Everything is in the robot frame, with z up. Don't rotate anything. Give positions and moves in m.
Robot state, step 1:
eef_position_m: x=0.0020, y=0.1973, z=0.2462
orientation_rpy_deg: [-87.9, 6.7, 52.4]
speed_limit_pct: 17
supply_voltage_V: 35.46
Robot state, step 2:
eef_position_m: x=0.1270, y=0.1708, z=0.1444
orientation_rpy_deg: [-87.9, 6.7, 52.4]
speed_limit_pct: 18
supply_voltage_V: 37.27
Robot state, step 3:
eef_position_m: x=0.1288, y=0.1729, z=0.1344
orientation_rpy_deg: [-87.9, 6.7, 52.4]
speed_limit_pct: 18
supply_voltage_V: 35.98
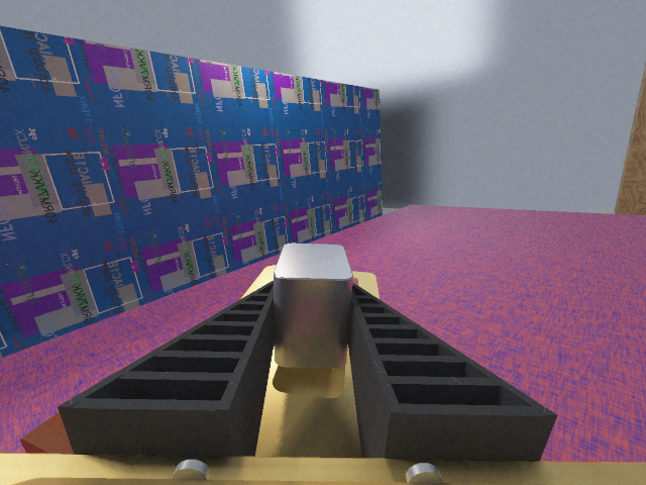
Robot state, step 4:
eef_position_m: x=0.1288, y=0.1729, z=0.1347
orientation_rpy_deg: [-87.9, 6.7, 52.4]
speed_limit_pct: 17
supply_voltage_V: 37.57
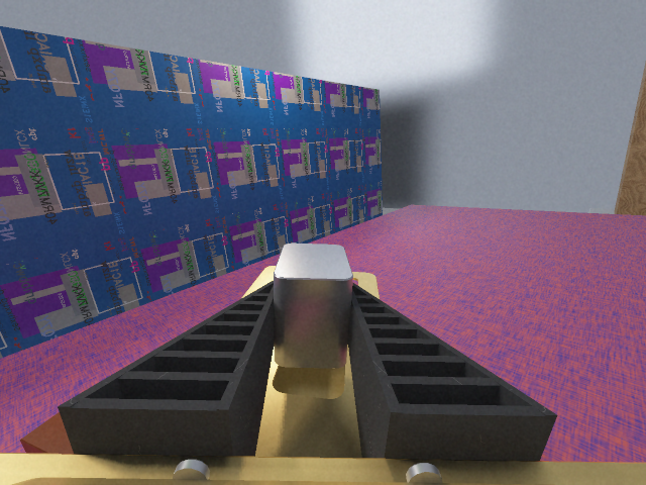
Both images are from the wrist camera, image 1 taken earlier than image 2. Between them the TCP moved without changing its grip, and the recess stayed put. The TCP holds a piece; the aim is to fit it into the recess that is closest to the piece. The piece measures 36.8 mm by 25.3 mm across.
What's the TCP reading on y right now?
0.1729 m
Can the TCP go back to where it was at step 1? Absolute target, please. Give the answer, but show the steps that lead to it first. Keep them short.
Now at x=0.1288, y=0.1729, z=0.1347
Move by x=-0.1268, y=0.0244, z=0.1115
x: 0.1288 - 0.1268 = 0.0020
y: 0.1729 + 0.0244 = 0.1973
z: 0.1347 + 0.1115 = 0.2462
Answer: x=0.0020, y=0.1973, z=0.2462
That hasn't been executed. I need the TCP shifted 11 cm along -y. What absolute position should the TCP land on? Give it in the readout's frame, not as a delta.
x=0.1288, y=0.0629, z=0.1347
